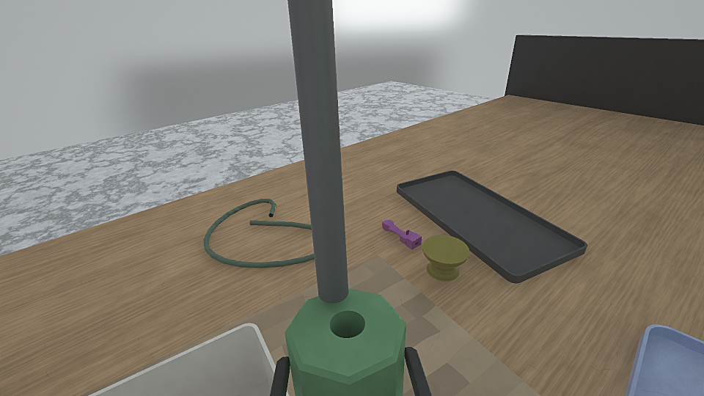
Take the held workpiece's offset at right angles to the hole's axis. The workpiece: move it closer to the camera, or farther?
Closer

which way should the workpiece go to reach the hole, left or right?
right

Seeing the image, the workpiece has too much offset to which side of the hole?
The left

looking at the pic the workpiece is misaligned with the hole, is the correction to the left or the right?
to the right
